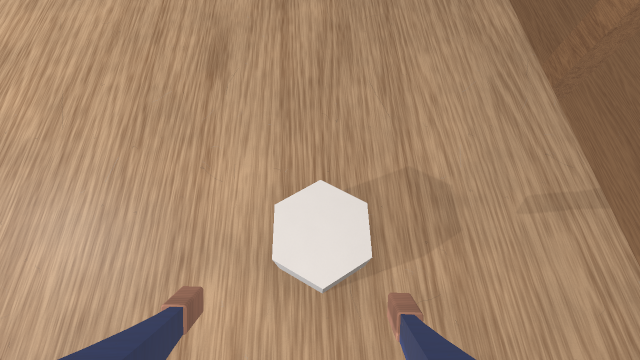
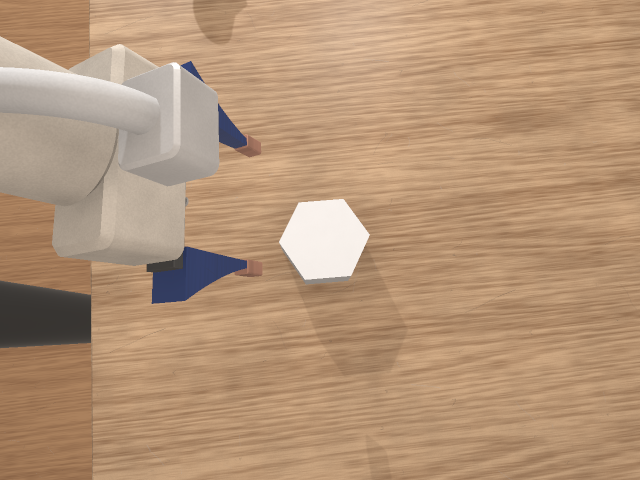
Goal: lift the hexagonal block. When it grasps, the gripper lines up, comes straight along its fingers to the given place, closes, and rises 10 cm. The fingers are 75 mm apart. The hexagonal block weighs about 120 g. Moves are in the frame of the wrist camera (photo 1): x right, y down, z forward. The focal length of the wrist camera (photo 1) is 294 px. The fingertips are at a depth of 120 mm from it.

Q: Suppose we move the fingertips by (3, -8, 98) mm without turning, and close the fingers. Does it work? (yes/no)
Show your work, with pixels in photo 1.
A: Open fingertips: (259, 235) and (360, 238)
Their height above the table: 15 mm
Way in: a finger hits the hexagonal block at (370, 258).
Answer: no

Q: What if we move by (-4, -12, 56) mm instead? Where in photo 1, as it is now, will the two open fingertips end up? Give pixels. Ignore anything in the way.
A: (234, 241) and (359, 245)
